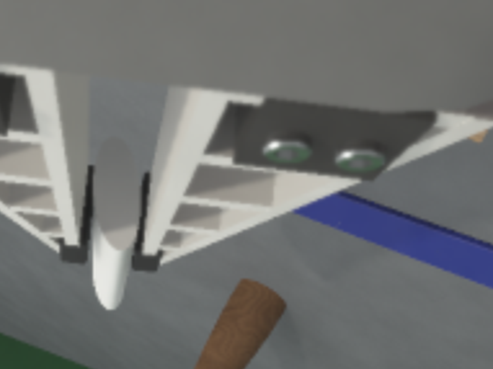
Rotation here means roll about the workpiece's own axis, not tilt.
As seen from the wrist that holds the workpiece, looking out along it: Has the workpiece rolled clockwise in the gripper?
No
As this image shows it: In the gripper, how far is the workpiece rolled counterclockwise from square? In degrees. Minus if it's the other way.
10
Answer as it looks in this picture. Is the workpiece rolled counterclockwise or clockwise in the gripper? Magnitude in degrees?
10 degrees counterclockwise
